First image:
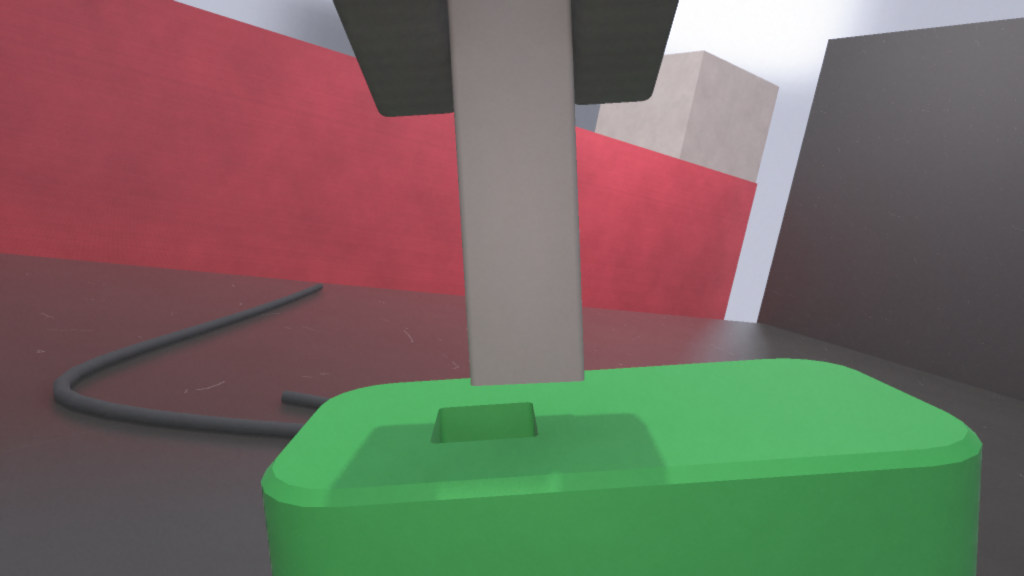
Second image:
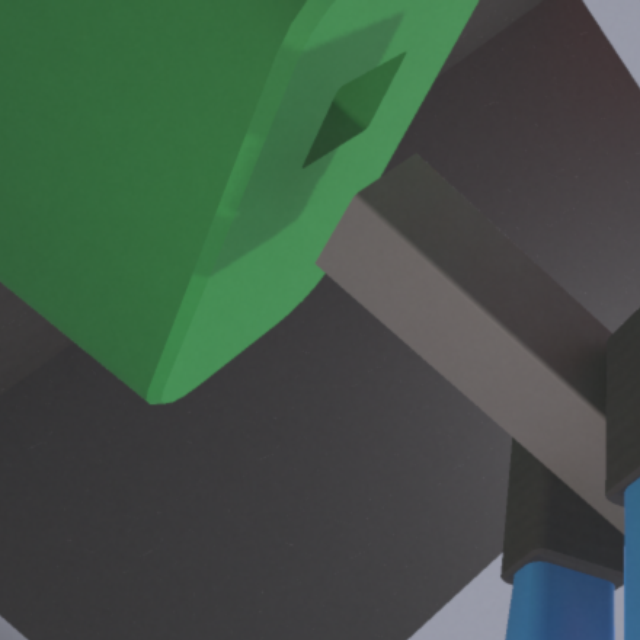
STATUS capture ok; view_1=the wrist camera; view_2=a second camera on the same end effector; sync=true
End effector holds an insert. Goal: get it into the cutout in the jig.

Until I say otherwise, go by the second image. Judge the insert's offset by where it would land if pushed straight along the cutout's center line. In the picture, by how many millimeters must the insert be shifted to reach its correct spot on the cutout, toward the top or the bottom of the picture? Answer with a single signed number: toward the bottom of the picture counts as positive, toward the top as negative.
-8.0 mm
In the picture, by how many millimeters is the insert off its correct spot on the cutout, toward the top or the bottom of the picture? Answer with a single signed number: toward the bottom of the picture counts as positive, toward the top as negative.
+8.0 mm
